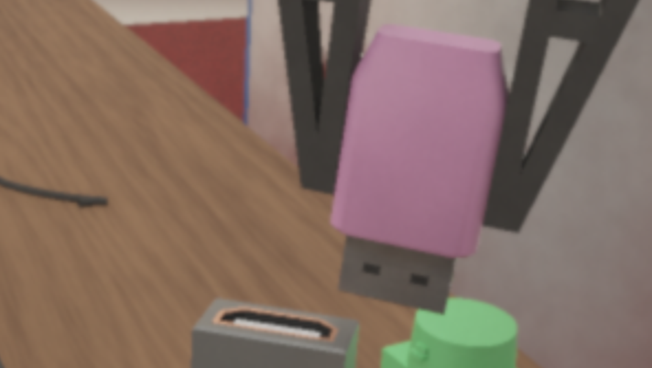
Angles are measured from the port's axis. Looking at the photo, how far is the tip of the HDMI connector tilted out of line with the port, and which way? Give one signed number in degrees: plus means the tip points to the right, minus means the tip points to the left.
-3.7°
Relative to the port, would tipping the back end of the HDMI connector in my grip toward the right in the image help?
No
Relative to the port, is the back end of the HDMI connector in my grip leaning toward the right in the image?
Yes
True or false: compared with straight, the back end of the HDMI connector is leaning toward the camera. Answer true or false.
true
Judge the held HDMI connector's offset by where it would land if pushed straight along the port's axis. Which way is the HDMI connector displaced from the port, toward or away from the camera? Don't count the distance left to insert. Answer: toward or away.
away
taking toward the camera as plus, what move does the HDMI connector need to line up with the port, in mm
+5.4 mm
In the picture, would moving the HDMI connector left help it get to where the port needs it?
Yes
